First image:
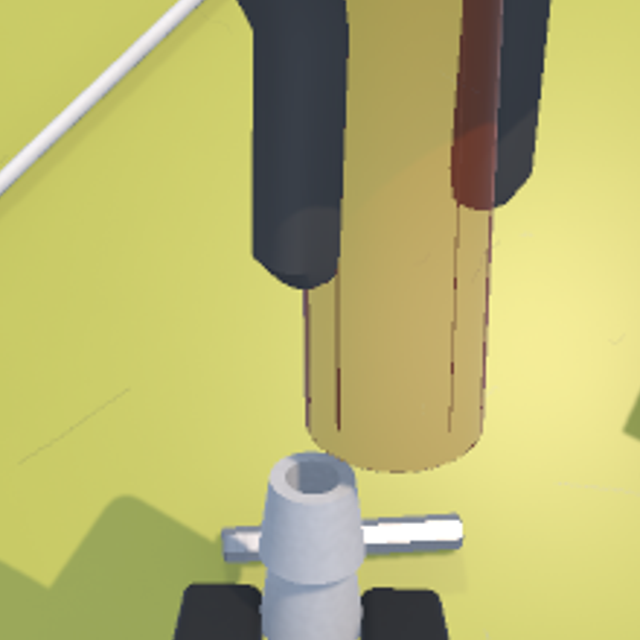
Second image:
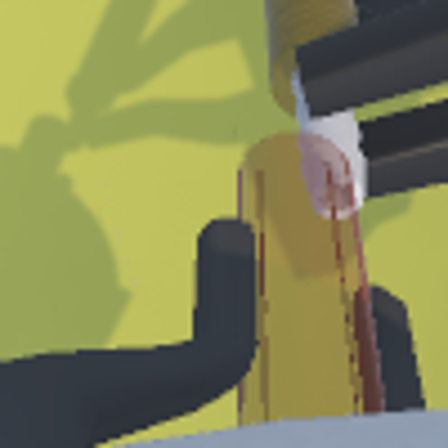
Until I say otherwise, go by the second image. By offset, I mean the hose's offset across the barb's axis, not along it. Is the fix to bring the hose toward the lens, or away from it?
Away from the lens, 5.5 mm.
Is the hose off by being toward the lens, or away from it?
Toward the lens, 5.5 mm.
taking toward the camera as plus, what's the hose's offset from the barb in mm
+5.5 mm
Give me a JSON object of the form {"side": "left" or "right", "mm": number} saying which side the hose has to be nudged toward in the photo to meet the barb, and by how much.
{"side": "right", "mm": 4.9}
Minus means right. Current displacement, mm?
4.9 mm
